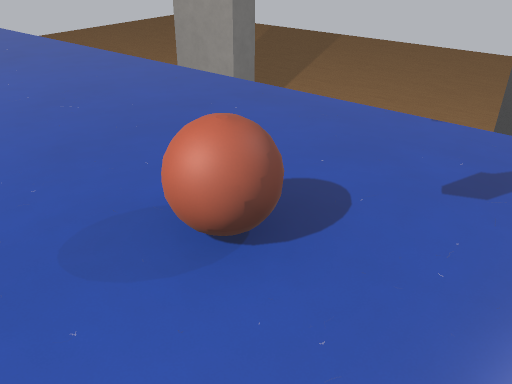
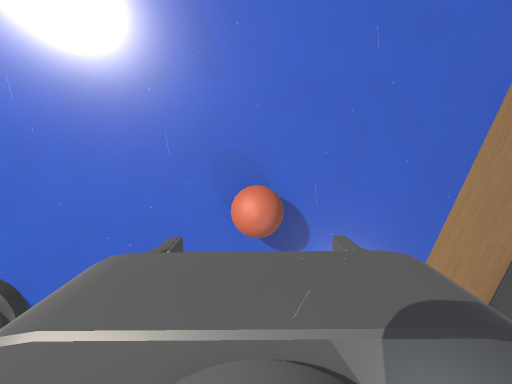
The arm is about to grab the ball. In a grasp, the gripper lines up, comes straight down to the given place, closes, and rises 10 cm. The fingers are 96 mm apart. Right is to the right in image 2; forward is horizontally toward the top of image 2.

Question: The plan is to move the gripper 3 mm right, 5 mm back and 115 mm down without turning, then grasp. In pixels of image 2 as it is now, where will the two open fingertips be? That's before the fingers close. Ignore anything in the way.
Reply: [215, 216] and [304, 215]

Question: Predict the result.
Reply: It's held firmly, and lifts cleanly.

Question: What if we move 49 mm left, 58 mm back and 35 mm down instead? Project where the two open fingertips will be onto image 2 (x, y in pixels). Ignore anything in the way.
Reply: [138, 304] and [256, 303]

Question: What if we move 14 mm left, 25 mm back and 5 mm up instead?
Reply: [161, 292] and [310, 290]

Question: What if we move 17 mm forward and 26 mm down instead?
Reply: [192, 216] and [323, 215]
